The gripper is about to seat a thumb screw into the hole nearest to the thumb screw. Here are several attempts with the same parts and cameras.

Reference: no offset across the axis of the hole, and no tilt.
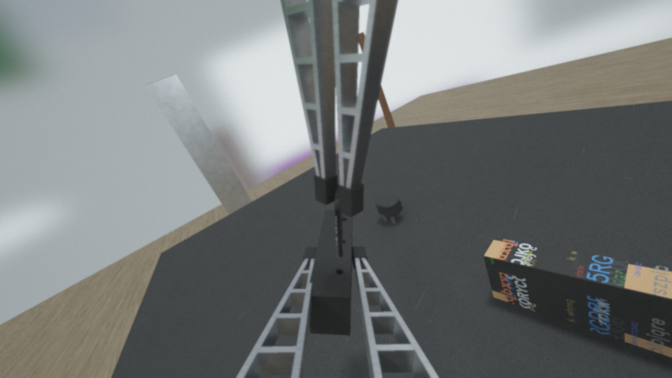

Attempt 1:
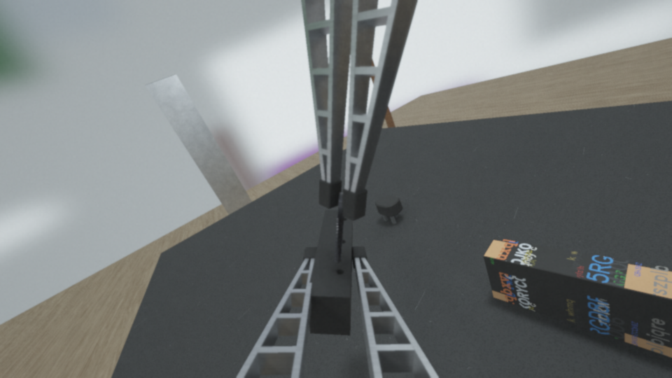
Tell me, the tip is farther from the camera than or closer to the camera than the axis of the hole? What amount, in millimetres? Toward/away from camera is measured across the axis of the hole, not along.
0.5 mm farther

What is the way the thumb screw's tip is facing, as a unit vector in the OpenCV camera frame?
[-0.05, 0.94, 0.35]

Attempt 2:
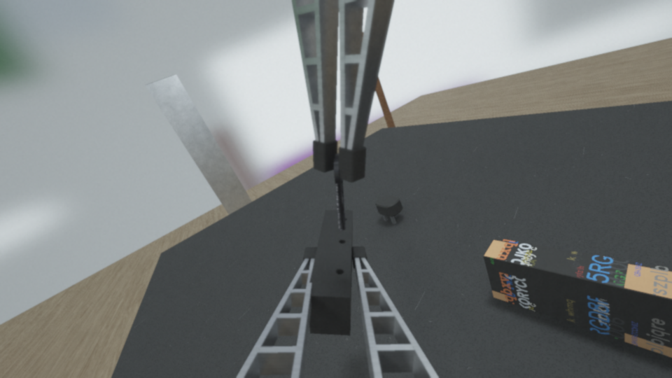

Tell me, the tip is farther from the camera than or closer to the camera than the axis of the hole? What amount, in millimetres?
0.1 mm closer

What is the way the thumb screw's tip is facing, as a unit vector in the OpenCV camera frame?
[0.06, 0.89, 0.46]

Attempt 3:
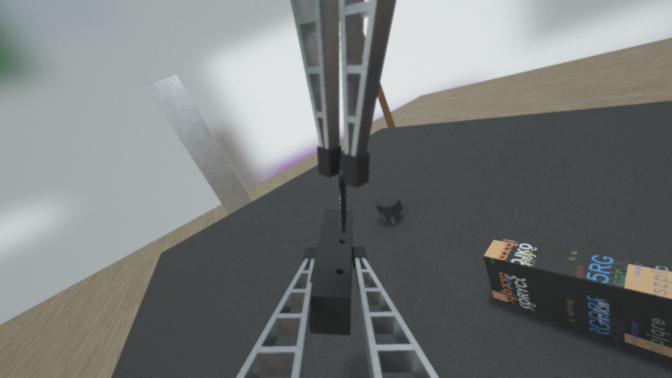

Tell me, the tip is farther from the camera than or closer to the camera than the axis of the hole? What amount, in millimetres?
2.0 mm farther

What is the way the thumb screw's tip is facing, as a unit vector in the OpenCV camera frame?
[0.02, 0.89, 0.46]

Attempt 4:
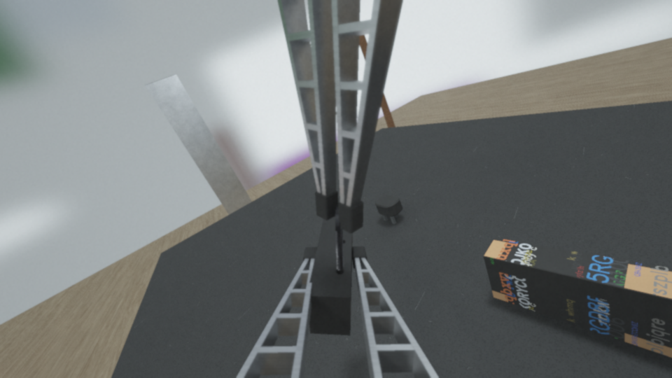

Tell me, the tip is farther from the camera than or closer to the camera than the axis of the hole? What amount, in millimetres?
0.0 mm

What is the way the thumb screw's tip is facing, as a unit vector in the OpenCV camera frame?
[0.02, 0.91, 0.42]

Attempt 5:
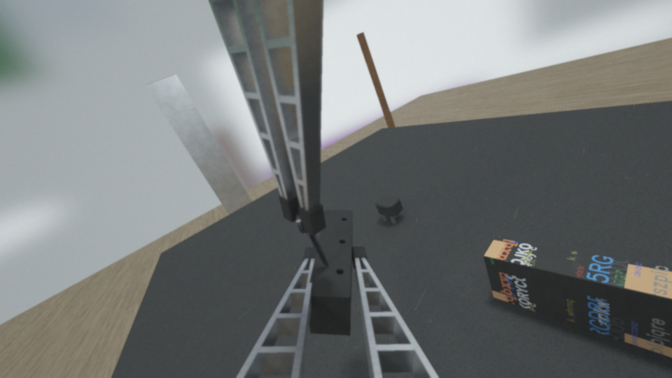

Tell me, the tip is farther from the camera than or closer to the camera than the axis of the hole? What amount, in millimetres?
5.2 mm farther

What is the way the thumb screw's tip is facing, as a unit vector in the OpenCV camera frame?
[0.32, 0.84, 0.44]

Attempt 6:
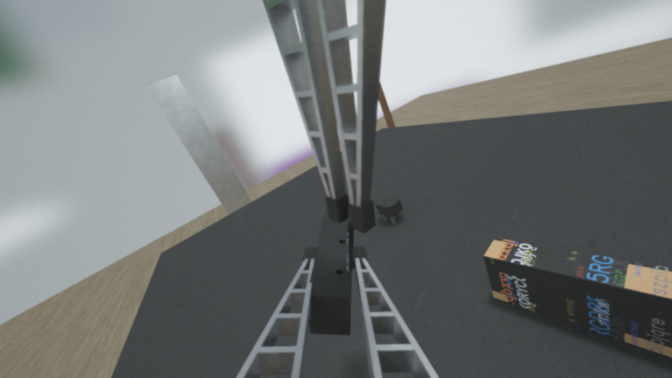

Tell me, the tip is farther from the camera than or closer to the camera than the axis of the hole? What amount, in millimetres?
1.0 mm farther

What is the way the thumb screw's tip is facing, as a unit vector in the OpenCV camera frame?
[0.01, 0.91, 0.41]
